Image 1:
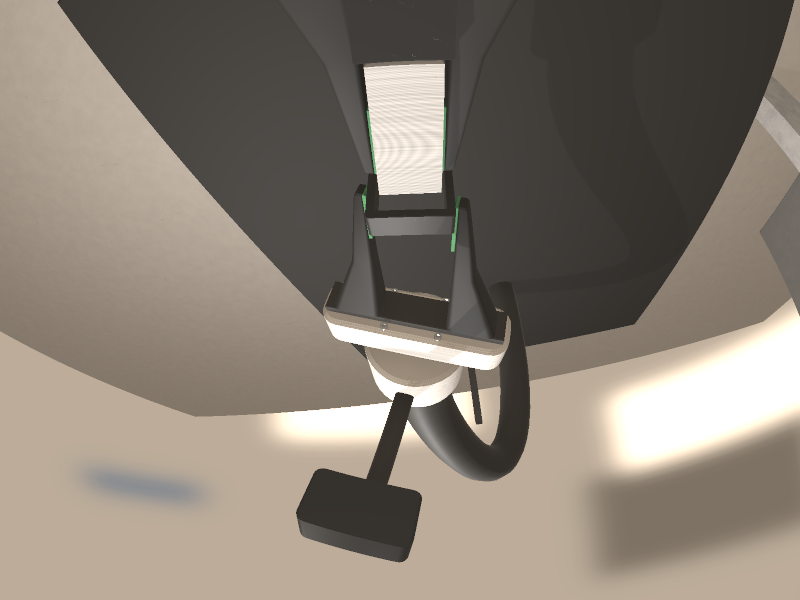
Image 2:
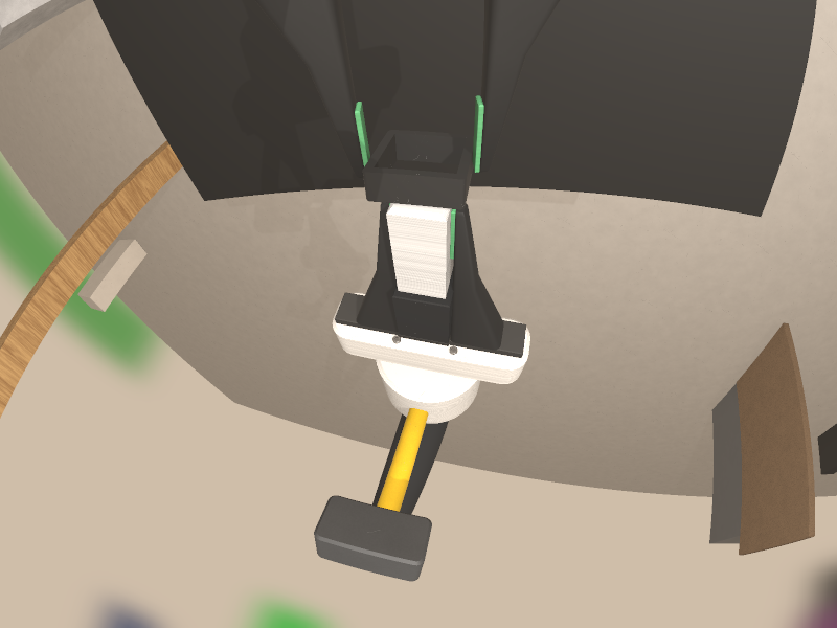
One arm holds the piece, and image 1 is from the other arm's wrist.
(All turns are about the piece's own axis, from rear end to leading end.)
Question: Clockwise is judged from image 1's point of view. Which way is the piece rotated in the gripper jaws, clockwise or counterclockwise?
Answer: counterclockwise

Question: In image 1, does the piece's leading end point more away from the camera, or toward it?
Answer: toward

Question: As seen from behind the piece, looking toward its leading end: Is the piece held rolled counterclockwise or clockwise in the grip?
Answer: clockwise

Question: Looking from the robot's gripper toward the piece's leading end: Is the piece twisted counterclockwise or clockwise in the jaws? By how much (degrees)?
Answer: clockwise, 13 degrees
